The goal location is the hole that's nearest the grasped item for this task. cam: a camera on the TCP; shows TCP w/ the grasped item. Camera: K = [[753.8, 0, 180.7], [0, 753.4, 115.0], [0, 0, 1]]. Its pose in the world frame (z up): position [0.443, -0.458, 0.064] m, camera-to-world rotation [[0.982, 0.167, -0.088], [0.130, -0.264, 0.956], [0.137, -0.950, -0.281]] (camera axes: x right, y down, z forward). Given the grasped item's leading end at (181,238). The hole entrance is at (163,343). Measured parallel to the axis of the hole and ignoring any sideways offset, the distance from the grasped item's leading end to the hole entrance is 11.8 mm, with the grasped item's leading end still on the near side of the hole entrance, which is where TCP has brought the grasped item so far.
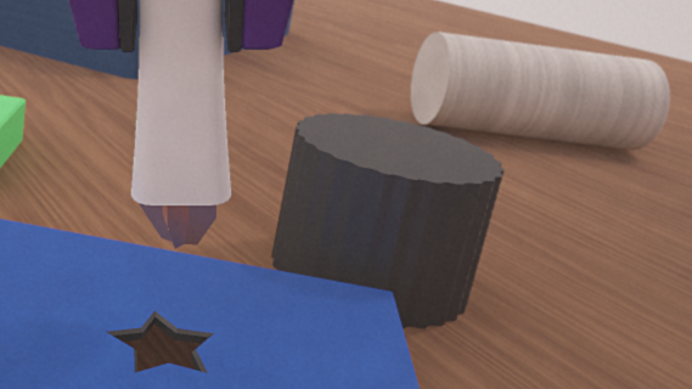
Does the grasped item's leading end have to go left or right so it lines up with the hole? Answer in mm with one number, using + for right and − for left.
-0.2
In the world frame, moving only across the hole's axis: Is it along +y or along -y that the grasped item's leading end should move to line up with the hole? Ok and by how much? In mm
-y, 6.5 mm
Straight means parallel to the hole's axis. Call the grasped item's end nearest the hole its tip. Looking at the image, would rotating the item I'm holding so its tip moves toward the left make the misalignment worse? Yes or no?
No
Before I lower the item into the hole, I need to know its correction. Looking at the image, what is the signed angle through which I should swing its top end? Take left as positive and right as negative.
-7°
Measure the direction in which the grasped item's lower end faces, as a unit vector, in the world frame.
[0.12, 0.16, -0.98]
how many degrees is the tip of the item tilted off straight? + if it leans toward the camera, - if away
-9°
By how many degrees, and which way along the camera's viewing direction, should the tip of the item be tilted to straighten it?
9° toward the camera
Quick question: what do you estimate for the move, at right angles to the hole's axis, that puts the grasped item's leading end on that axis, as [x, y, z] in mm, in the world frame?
[0.2, -6.5, 0.0]
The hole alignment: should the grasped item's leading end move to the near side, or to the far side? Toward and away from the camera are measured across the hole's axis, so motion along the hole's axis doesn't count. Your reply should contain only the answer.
near side
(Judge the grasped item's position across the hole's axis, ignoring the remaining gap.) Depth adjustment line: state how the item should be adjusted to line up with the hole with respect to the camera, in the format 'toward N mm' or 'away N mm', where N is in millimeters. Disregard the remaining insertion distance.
toward 6.5 mm
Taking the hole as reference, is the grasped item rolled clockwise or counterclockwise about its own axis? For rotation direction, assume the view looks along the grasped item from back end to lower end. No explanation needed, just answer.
counterclockwise
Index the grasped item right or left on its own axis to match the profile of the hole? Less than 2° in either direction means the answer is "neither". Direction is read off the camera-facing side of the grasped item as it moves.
left
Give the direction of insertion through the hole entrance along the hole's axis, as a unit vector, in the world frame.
[0.00, 0.00, -1.00]
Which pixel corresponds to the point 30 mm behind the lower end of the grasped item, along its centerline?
(181,20)
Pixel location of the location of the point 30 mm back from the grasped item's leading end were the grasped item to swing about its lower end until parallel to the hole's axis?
(215,14)
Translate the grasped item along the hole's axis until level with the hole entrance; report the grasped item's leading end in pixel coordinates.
(169,316)
